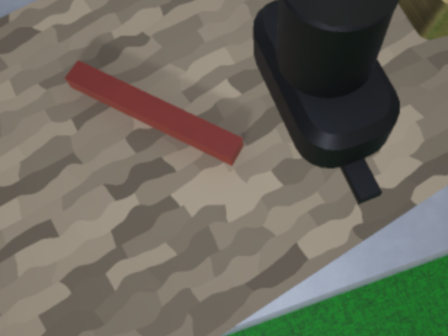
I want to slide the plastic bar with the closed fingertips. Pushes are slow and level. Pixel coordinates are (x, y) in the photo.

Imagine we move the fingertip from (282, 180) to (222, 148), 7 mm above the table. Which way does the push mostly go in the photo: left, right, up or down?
left

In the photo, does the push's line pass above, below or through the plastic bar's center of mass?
Through it

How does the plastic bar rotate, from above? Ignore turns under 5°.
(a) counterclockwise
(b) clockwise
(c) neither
c
